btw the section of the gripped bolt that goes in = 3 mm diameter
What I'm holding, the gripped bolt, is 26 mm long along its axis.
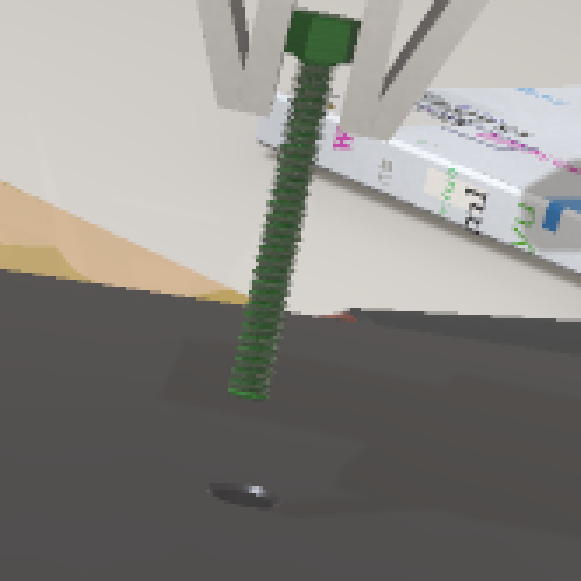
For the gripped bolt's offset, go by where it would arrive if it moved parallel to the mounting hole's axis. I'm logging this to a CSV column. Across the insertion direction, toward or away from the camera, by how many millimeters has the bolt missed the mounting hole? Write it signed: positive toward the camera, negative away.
5
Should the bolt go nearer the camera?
No
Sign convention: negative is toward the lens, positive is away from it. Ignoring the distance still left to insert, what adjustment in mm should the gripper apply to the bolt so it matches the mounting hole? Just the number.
5
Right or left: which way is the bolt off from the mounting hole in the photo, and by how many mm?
Left, 1 mm
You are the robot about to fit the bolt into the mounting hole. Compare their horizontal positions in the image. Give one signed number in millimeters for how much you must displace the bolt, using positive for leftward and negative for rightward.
-1 mm
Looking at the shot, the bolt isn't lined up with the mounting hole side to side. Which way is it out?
Left
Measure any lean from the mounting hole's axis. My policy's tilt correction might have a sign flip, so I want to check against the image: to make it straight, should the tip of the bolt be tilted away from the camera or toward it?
The tip should be tilted away from the camera.
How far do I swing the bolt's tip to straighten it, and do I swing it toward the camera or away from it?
7°, away from the camera
